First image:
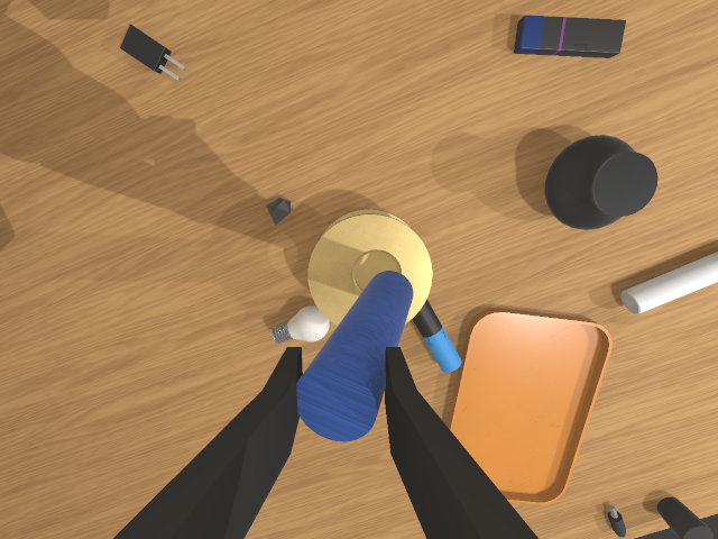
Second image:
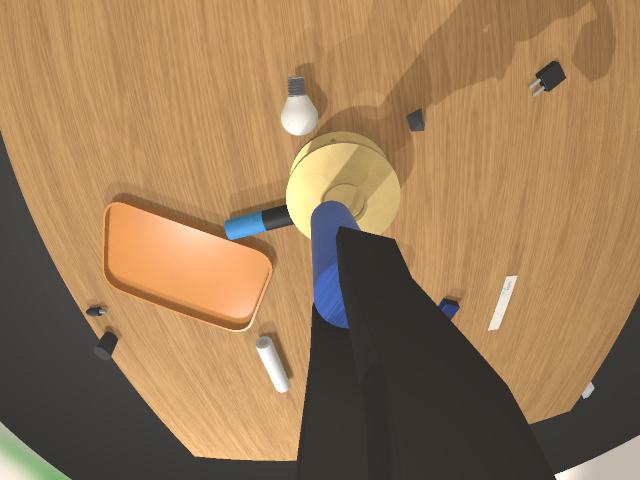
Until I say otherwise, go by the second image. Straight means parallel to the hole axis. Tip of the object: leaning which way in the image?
Left
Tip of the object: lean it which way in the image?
Right
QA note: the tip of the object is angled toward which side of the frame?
Left
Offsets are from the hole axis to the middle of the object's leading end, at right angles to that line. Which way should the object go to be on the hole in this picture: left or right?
right
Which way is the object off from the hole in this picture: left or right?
left
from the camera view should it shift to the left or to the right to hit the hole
to the right
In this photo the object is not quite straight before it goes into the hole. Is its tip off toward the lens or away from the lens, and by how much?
Away from the lens, 14°
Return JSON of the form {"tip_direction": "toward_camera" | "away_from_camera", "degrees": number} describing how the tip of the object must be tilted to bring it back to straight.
{"tip_direction": "toward_camera", "degrees": 14}
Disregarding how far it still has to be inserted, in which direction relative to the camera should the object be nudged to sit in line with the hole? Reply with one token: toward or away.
toward
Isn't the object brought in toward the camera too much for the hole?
No
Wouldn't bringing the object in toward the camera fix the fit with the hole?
Yes
